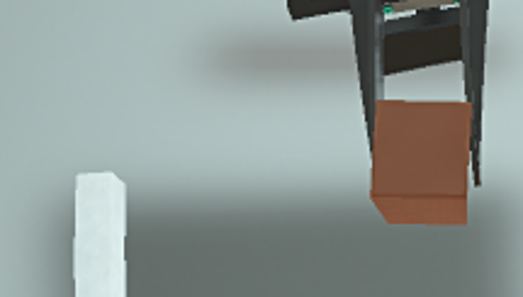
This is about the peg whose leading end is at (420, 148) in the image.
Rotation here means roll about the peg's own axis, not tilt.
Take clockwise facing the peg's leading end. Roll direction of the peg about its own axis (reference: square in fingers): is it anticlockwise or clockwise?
Clockwise
